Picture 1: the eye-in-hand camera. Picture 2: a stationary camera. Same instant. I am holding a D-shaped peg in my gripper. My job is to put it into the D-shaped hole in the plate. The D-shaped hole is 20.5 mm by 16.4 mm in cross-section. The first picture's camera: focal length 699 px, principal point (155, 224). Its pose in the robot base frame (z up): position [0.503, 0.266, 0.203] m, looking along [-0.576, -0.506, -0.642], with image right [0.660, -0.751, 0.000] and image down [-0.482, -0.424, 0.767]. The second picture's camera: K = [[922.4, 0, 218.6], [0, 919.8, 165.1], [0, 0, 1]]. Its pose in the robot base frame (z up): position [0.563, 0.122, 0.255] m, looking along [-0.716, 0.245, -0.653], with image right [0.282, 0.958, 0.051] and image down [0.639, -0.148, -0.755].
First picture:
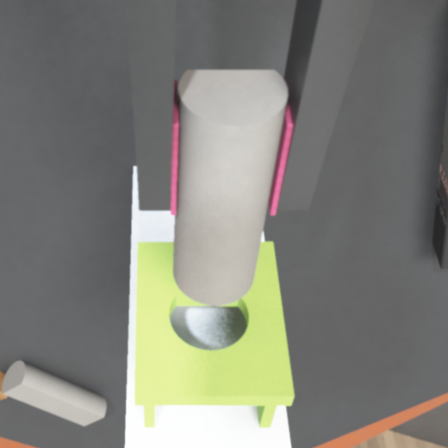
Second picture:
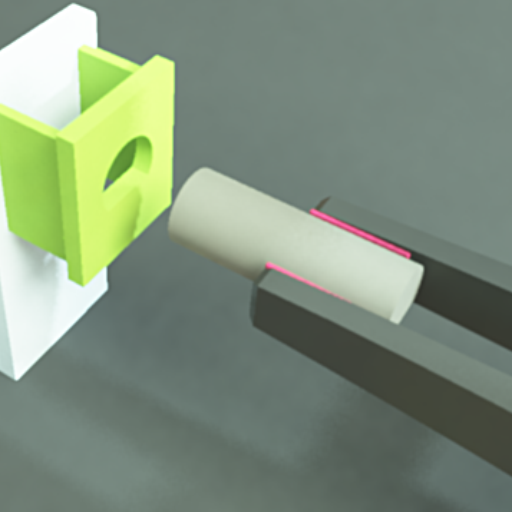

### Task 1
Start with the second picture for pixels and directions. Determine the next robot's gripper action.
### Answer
It's lined up and straight, so guide it straight in.
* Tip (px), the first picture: (213, 271)
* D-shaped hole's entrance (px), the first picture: (208, 315)
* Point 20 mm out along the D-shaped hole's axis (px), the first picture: (214, 268)
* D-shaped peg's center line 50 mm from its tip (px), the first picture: (230, 109)
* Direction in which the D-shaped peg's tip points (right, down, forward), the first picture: [0.00, 0.64, 0.77]
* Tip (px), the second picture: (191, 205)
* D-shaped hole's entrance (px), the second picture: (128, 174)
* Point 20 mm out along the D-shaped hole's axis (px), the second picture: (196, 206)
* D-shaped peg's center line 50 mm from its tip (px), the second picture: (383, 297)
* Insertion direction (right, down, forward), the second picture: [-0.84, -0.38, 0.38]
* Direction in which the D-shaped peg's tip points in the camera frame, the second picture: [-0.84, -0.38, 0.38]
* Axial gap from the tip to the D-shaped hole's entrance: 18 mm
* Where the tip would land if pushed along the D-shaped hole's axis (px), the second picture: (128, 175)
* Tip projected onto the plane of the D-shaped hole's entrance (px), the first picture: (208, 314)

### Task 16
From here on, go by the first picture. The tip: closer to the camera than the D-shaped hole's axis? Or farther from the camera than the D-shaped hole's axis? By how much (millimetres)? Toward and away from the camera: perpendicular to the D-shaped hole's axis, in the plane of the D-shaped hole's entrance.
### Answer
0 mm

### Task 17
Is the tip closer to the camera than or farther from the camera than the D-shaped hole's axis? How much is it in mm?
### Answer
0 mm
